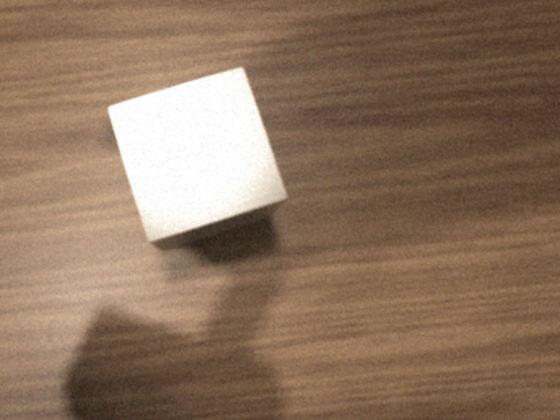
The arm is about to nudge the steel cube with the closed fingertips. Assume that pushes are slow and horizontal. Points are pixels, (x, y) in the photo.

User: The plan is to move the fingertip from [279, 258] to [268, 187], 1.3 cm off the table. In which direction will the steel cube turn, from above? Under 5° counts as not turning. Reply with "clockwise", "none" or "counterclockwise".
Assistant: counterclockwise
